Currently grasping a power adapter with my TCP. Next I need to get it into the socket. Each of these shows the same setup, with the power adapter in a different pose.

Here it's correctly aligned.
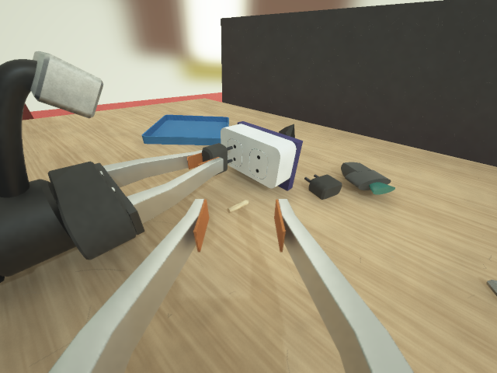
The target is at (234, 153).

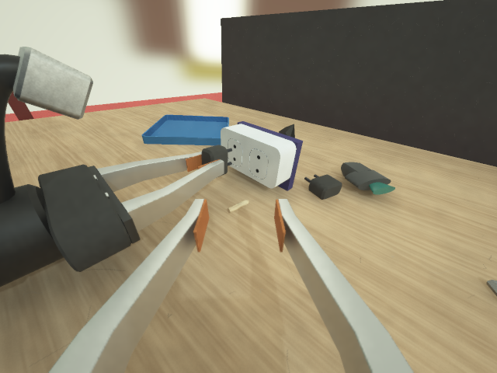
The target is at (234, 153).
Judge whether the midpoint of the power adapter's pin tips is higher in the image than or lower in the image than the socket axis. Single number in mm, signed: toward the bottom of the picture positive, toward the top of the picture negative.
3
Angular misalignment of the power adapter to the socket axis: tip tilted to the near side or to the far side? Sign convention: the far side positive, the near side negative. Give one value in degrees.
6
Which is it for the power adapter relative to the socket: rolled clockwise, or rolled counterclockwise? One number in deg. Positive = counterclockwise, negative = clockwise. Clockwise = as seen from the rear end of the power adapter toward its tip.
2
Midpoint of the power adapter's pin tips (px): (231, 156)
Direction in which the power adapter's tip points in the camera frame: [0.63, -0.35, 0.69]
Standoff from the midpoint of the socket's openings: 11 mm

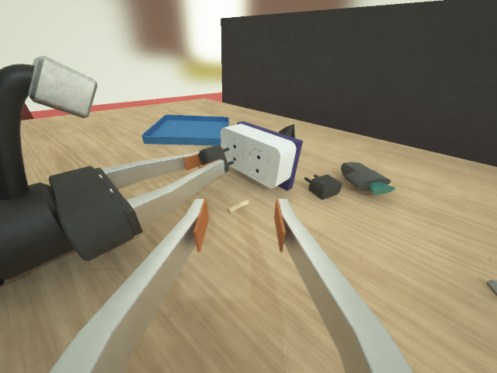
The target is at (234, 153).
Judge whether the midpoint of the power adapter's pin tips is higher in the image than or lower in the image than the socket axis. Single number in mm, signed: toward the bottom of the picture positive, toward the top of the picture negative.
2
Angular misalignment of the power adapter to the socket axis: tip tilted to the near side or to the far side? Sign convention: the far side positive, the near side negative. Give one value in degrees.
0
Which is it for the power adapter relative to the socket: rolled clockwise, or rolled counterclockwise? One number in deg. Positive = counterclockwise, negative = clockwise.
32
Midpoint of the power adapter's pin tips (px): (230, 155)
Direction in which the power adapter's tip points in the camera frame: [0.69, -0.37, 0.62]
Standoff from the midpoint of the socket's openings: 6 mm

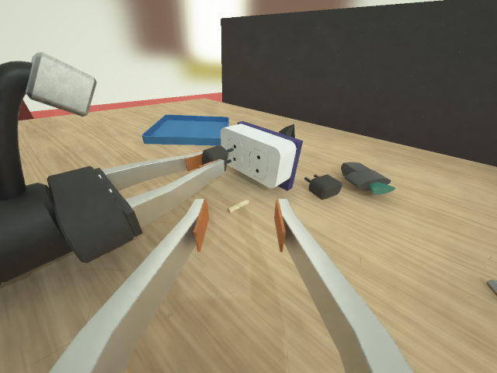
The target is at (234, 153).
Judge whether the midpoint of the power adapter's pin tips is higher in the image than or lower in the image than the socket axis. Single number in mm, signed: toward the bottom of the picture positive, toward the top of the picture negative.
1
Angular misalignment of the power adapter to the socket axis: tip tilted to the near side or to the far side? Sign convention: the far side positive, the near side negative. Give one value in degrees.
-1
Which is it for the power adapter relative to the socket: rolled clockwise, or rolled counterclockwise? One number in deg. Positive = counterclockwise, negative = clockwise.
-14
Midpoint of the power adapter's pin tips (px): (231, 155)
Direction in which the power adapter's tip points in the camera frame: [0.70, -0.40, 0.60]
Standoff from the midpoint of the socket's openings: 7 mm

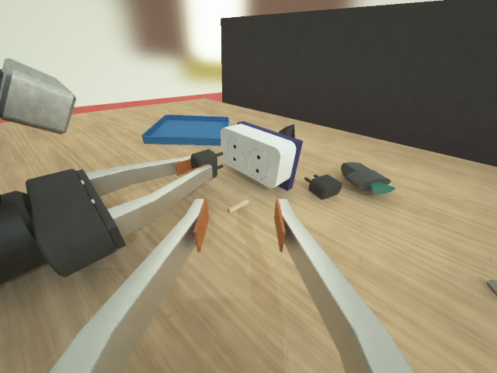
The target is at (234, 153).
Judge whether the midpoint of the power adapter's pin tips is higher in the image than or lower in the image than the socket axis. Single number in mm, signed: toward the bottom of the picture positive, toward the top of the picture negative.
3
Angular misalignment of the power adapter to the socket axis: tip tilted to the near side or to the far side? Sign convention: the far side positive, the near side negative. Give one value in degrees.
-1
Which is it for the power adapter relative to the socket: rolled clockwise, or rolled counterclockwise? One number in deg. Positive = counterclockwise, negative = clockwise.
-2
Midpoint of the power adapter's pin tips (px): (222, 159)
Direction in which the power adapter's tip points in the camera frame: [0.70, -0.37, 0.61]
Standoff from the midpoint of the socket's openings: 20 mm

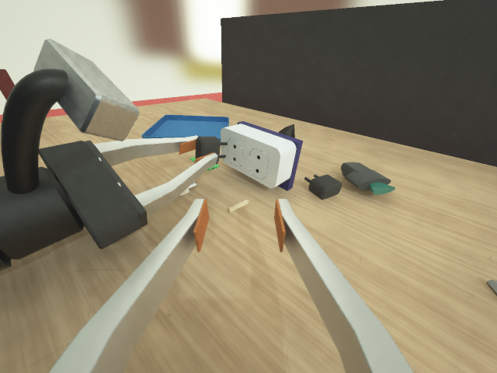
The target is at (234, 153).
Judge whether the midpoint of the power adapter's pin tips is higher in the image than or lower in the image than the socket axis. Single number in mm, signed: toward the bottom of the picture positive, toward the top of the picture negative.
-8
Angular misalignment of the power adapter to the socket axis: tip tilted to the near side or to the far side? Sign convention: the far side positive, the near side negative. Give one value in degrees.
-5
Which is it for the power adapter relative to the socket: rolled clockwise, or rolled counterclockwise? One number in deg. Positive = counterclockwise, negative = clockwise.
0
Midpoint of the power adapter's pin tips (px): (226, 150)
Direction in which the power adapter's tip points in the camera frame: [0.79, -0.16, 0.59]
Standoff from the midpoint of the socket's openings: 2 mm

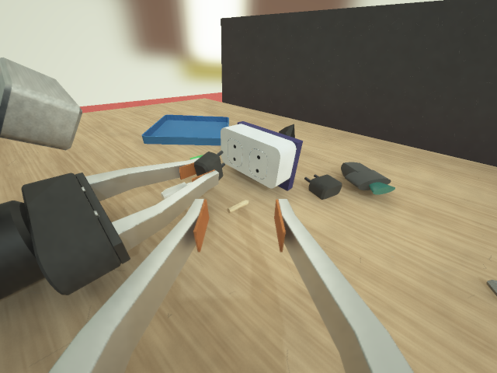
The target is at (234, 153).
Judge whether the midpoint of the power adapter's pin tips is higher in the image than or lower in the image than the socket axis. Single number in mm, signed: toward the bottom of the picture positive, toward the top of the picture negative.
1
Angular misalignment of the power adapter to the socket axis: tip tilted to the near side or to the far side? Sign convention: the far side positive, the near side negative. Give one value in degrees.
6
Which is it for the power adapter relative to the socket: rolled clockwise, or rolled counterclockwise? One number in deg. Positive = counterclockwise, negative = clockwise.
-1
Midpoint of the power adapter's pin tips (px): (223, 157)
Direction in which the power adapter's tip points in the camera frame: [0.50, -0.61, 0.62]
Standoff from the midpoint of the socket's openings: 23 mm

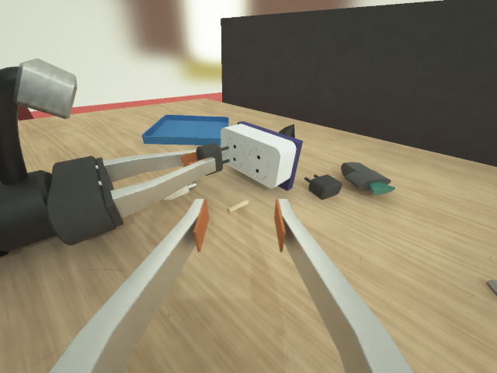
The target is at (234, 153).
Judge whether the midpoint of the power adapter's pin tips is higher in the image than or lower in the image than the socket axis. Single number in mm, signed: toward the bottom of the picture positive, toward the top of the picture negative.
-1
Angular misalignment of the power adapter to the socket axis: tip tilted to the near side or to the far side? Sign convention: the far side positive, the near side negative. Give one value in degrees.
-8
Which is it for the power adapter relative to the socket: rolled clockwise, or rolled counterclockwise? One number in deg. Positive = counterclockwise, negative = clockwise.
3
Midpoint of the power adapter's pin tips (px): (228, 154)
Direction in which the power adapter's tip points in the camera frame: [0.80, -0.33, 0.51]
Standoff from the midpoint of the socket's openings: 8 mm
